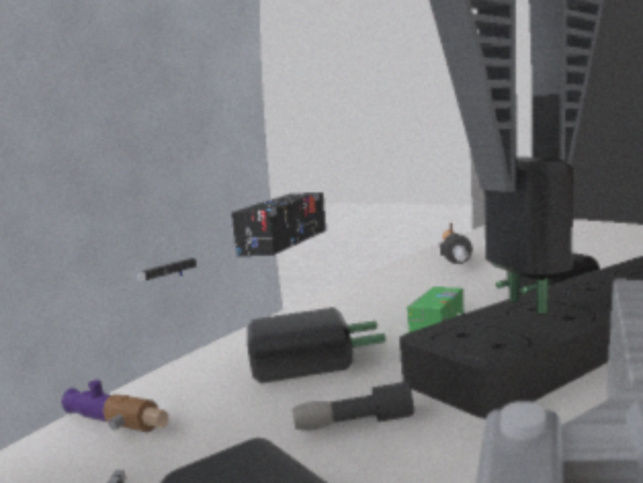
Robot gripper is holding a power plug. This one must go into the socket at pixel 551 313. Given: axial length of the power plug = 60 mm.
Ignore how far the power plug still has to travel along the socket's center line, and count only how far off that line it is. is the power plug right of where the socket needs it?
no
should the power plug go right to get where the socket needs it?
yes
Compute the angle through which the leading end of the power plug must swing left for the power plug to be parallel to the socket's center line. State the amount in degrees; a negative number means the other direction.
0
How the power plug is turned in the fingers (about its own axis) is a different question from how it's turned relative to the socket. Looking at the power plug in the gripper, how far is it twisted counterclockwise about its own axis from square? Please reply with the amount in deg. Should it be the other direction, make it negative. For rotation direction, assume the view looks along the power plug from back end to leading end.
-12
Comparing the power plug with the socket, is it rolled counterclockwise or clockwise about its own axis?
clockwise
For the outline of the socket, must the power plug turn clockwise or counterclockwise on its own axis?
counterclockwise
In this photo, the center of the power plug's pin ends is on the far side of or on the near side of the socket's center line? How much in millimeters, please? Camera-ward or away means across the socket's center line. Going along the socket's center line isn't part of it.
Hard to tell from this view: probably between 19.0 mm to the near side and 7.0 mm to the near side. A closer look or another angle would help.
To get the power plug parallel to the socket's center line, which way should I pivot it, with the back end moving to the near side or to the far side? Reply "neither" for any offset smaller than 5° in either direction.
neither
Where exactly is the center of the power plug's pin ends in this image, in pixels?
(527, 307)
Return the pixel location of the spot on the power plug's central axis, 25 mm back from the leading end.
(527, 247)
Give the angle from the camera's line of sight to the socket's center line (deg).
72°
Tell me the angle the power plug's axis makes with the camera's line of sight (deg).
73°
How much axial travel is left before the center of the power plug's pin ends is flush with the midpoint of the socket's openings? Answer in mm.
7.8 mm
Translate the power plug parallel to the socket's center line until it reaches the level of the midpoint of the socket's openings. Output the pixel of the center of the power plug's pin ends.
(527, 325)
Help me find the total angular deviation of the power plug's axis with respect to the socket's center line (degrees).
0°
